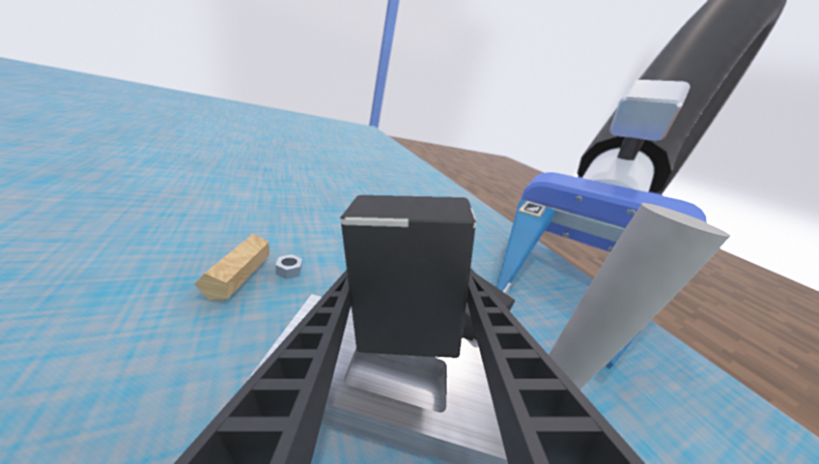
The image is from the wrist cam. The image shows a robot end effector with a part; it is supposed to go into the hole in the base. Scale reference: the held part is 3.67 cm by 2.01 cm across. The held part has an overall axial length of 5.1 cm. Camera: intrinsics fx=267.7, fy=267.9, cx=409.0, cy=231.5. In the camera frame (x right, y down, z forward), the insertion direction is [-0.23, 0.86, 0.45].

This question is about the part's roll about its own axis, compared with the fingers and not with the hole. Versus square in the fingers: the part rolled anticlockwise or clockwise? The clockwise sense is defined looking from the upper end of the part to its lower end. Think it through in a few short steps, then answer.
Across its lower end, its midline runs from [363, 330] to [457, 336]
Square in the fingers, that would run from [362, 333] to [456, 333]
So it's rolled about 4° clockwise
Answer: Clockwise
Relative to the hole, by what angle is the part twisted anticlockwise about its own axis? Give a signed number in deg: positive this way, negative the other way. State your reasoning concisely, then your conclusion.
Across its lower end, its midline runs from [363, 330] to [457, 336]
Matched to the hole, that would run from [364, 328] to [457, 339]
So it's rolled about 4° anticlockwise
Answer: 4
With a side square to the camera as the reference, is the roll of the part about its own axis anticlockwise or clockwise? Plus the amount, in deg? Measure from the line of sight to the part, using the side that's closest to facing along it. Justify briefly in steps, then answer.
Across its lower end, its midline runs from [363, 330] to [457, 336]
Square to the camera, that would run from [362, 333] to [456, 333]
So it's rolled about 4° clockwise
Answer: Clockwise, 4°
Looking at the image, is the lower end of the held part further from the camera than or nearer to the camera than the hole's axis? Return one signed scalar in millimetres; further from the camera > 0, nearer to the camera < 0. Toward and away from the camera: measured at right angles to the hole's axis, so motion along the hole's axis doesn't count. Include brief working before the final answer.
Lower end at [409, 333], hole at [399, 370]
Gap along the axis ≈ 16.0 mm
Pushed straight in, it lands at [400, 361]
Its miss has a component of 9.6 px further from the camera
Scale that way ≈ 2.22 px/mm
Offset = 9.6 / 2.22 = 4.3 mm
Answer: 4.3
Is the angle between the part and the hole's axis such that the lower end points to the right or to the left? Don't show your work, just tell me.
Right
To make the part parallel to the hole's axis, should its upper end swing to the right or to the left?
Right
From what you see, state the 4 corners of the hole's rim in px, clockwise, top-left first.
[361, 335], [447, 360], [446, 414], [341, 382]
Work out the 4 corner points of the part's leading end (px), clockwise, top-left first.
[368, 313], [455, 318], [459, 358], [356, 351]
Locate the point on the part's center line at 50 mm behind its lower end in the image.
[409, 210]
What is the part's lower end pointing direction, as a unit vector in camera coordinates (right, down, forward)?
[0.00, 0.90, 0.44]
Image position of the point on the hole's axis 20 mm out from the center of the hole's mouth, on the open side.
[411, 335]
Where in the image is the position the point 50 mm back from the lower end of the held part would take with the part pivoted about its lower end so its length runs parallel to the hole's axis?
[447, 216]
